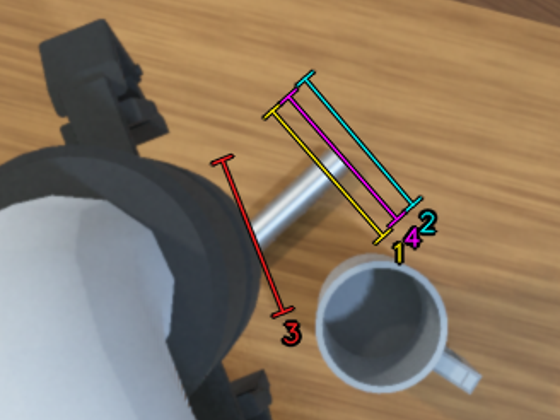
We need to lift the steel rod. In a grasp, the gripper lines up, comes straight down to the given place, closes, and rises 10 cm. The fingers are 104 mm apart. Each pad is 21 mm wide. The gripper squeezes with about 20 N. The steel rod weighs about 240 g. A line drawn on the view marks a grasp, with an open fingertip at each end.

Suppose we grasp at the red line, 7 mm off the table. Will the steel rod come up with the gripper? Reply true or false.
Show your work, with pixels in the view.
Open fingertips: [222, 159] and [282, 312]
Way in: clear.
The fingers overlap it by 13 mm from their tips.
Width at the pads: 27 mm
Once gripped, the pads press on it head-on.
Weight: about 240 g
Center of mass: [282, 211], 25 mm horizontally from the middle of where it's gripped
The pads can hold that.
Answer: true
